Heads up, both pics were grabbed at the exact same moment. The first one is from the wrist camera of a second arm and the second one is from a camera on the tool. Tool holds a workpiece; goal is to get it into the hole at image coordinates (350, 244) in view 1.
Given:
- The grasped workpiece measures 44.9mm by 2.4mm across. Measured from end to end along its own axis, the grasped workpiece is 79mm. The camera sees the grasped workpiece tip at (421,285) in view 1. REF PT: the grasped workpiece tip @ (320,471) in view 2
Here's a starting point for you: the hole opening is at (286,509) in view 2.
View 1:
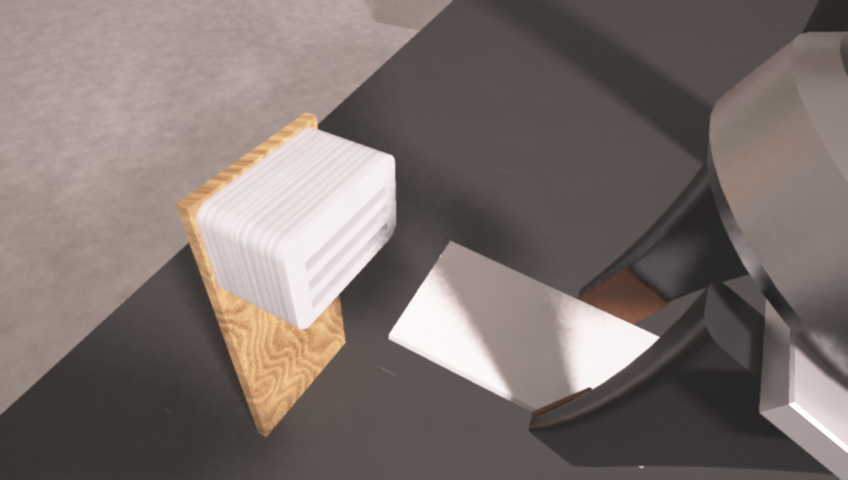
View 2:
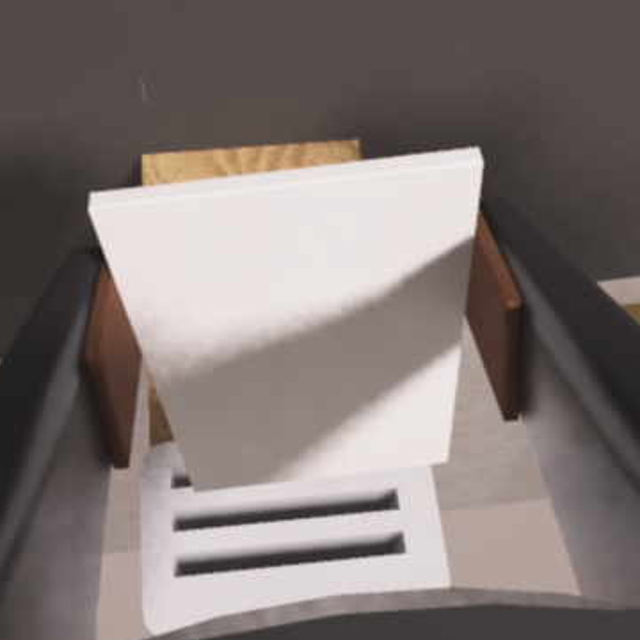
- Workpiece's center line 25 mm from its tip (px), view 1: (492,320)
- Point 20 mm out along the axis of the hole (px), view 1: (399,265)
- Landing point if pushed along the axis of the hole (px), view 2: (314,515)
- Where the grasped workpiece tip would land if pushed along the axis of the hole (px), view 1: (340,250)

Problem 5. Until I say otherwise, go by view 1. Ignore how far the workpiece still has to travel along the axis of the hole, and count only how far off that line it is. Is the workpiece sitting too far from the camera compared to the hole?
No
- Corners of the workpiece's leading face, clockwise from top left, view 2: (194,480), (444,449), (446,462), (194,493)
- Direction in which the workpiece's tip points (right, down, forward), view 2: [0.06, 0.61, 0.79]
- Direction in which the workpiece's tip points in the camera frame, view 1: [-0.89, -0.41, 0.20]
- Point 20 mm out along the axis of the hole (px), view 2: (287,483)
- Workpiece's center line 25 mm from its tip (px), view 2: (312,404)

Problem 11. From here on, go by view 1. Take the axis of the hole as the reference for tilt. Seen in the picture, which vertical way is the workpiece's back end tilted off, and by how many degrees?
Down, 2°

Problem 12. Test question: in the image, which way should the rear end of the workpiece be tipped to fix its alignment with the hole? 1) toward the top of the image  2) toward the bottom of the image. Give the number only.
1

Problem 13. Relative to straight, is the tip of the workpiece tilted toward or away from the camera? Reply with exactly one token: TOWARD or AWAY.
TOWARD

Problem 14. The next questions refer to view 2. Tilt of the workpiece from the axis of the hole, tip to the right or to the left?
Right
